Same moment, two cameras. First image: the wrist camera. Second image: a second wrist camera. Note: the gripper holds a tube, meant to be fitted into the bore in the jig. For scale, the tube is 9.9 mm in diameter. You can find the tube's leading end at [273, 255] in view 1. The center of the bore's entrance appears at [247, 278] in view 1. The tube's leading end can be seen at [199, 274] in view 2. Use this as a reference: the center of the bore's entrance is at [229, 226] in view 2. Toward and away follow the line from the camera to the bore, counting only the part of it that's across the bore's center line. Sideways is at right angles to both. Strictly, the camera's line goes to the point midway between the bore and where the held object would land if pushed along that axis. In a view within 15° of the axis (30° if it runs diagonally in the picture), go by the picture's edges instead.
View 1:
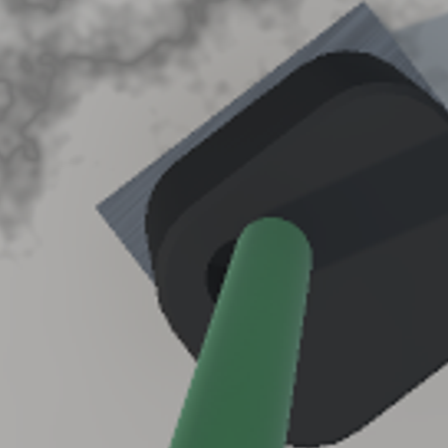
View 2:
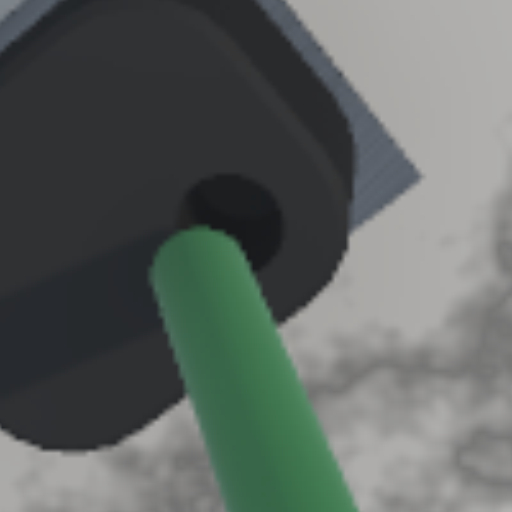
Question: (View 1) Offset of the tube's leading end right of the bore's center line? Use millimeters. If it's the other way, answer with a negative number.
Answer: 4.4

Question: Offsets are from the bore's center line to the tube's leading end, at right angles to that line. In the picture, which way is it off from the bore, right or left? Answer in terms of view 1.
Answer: right

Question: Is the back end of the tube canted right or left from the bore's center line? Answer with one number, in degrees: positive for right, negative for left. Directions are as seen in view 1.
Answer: -11.8

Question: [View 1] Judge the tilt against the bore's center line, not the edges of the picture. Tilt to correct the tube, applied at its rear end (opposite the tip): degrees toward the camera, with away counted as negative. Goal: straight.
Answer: -6.8°

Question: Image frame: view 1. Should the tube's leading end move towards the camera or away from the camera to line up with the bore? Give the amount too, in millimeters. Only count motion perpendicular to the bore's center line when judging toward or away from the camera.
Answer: away, 2.6 mm
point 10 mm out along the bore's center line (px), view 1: [258, 307]
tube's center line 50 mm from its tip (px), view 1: [233, 423]
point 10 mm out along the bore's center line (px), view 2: [221, 259]
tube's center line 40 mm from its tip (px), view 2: [264, 442]
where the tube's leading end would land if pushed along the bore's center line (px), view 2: [202, 264]
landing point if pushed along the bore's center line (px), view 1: [270, 247]

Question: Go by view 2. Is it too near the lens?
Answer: No

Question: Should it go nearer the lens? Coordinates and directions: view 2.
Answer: Yes

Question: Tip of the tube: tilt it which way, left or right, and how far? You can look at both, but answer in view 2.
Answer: 13.3° to the right

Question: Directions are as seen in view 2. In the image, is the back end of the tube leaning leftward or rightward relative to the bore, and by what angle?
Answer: Rightward, 13.3°
